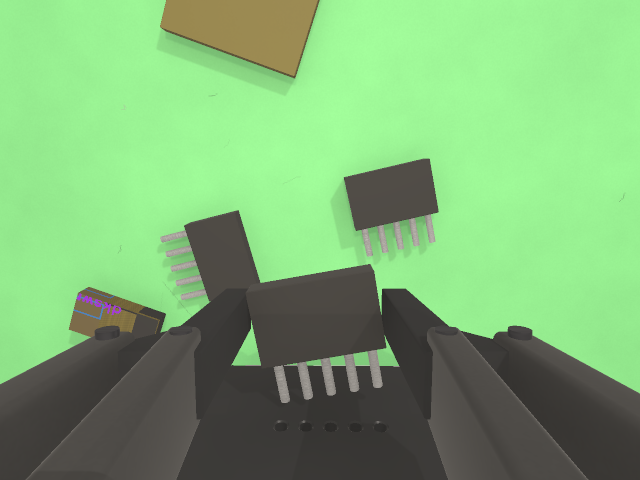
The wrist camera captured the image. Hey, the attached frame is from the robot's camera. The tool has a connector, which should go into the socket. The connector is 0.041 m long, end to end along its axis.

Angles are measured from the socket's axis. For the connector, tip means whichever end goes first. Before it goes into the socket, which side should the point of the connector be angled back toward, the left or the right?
It should be angled back toward the left.

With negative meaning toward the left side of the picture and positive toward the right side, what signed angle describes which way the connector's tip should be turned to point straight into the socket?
-10°

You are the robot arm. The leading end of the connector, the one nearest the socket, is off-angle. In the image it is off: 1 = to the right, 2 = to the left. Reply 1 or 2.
1

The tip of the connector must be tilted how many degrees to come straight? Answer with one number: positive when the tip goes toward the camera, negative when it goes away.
-2°

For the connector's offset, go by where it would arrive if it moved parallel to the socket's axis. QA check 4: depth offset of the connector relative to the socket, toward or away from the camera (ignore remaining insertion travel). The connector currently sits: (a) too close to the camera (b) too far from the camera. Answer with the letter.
b

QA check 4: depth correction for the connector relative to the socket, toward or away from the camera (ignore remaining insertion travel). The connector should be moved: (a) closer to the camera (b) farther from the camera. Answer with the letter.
a

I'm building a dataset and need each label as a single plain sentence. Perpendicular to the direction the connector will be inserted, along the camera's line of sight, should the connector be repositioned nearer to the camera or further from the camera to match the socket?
It should be repositioned nearer to the camera.
